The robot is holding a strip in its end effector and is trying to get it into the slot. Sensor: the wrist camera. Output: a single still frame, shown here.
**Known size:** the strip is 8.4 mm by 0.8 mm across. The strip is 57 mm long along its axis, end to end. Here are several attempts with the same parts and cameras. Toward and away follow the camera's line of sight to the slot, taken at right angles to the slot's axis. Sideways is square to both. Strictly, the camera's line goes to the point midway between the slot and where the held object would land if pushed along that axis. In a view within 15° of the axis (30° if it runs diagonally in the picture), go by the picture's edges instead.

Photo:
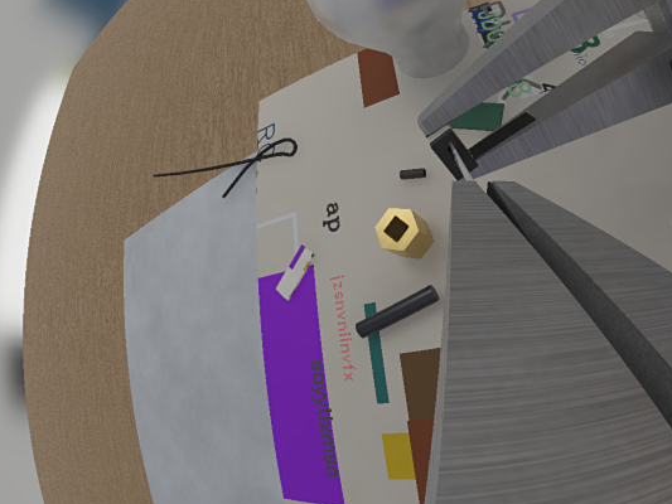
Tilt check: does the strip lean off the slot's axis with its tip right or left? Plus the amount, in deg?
0°

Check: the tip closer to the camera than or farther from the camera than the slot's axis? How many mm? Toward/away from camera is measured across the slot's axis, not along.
2.0 mm closer

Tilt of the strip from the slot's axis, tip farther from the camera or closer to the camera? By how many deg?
0°
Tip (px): x=453, y=151

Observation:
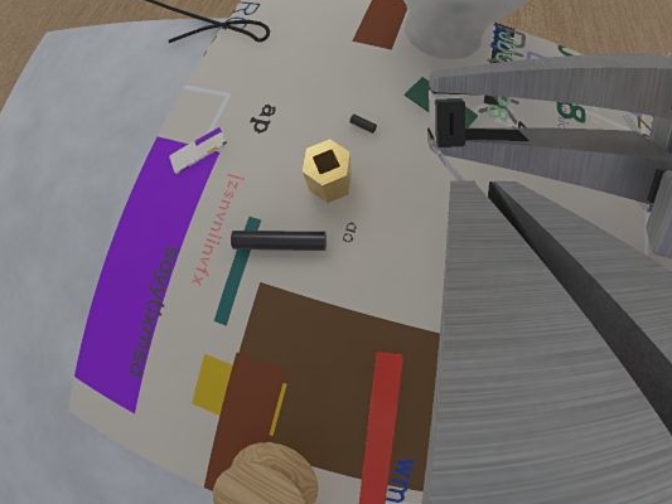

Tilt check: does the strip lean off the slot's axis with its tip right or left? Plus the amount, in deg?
7° left

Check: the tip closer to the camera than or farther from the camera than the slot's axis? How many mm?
5.1 mm farther

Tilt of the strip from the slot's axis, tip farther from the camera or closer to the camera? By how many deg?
1° farther
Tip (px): x=435, y=149
